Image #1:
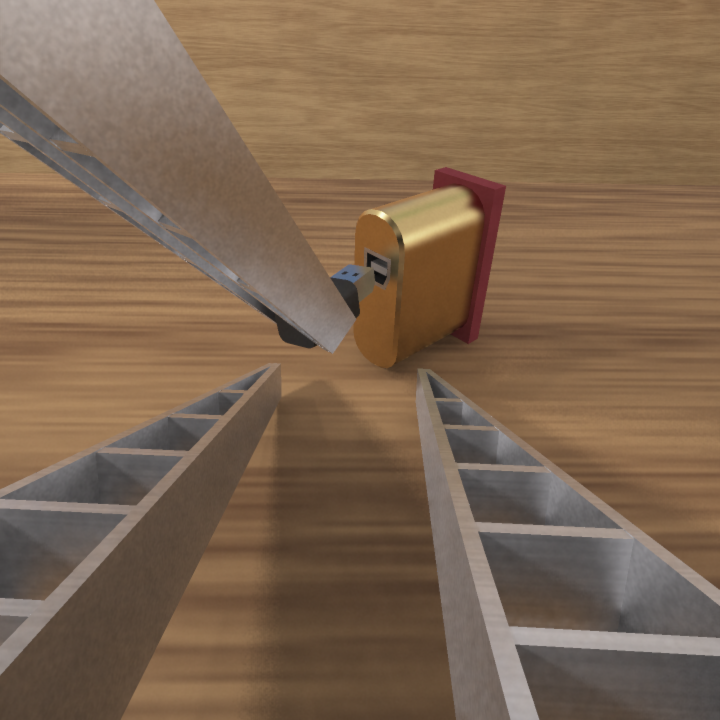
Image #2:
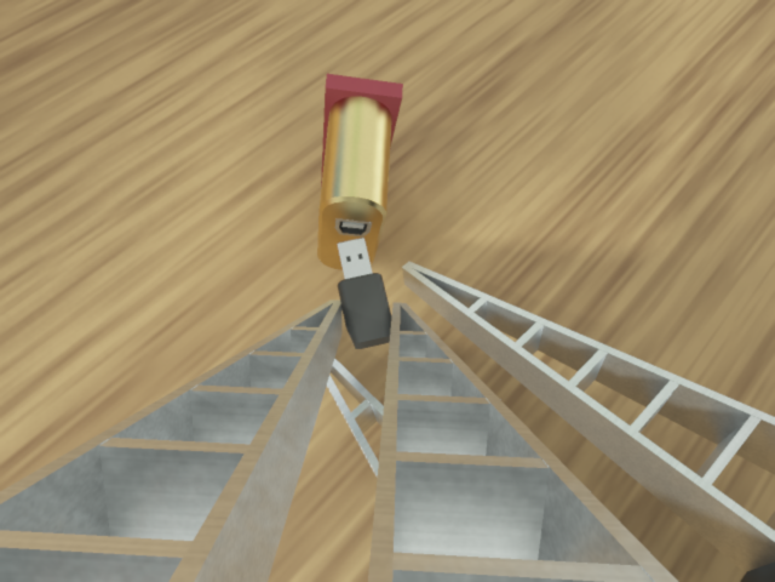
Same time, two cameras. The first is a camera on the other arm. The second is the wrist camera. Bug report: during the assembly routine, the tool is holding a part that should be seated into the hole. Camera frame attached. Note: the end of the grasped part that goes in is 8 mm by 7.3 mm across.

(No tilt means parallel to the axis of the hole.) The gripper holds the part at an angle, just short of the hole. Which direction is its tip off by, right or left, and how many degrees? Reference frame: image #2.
Left, 16 degrees
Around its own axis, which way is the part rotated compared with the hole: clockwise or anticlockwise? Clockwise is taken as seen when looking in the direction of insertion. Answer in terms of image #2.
anticlockwise
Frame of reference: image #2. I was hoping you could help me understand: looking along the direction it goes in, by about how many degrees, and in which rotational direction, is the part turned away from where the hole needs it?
9° counterclockwise
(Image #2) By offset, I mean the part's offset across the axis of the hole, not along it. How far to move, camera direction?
0.9 mm toward the camera.
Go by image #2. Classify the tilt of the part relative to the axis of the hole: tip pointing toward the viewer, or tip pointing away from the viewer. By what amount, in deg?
1 degree toward
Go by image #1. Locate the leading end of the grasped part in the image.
(363, 277)
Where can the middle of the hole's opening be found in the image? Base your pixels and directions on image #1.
(376, 269)
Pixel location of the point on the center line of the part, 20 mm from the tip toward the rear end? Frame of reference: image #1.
(320, 309)
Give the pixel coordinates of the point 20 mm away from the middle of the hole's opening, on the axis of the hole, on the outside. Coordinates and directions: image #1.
(321, 292)
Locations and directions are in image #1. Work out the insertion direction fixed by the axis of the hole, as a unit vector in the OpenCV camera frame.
[0.74, -0.38, 0.55]
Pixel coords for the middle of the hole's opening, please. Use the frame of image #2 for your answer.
(352, 228)
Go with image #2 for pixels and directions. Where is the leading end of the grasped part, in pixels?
(351, 245)
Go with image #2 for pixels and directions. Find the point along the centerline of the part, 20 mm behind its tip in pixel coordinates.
(365, 307)
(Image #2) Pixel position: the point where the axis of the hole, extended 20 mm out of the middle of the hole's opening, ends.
(347, 289)
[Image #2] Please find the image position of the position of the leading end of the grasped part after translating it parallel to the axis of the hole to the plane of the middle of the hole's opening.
(352, 229)
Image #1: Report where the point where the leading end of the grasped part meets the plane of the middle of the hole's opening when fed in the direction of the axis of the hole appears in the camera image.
(376, 272)
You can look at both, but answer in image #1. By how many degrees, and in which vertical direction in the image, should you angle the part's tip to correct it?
10° down
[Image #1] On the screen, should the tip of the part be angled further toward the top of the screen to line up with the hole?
No
